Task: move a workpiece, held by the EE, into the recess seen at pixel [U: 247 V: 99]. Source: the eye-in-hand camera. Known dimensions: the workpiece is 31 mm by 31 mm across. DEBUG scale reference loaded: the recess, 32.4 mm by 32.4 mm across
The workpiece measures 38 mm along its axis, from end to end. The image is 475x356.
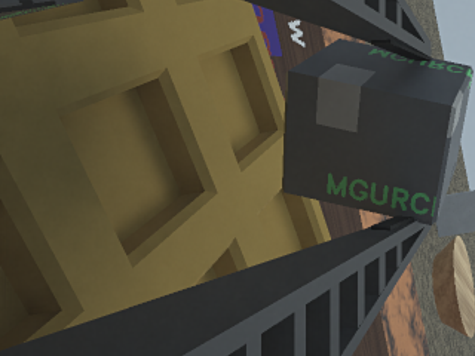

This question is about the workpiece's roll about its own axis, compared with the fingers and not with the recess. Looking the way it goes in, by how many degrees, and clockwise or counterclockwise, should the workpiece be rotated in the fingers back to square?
It should be rotated 23.5° clockwise back to square.

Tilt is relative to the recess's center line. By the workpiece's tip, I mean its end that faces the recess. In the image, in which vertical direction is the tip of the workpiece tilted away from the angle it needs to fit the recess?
Up

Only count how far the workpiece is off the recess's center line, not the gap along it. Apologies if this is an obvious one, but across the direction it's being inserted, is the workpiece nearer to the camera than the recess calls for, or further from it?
nearer

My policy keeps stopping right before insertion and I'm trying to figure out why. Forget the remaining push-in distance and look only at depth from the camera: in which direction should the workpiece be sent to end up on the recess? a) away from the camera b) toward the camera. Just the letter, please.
a

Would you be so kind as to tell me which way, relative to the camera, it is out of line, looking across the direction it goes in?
Toward the camera

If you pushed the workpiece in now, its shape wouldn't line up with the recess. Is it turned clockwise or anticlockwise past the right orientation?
It's turned anticlockwise past it.

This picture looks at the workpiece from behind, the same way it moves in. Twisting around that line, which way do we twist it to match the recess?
Clockwise.

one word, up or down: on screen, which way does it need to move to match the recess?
up
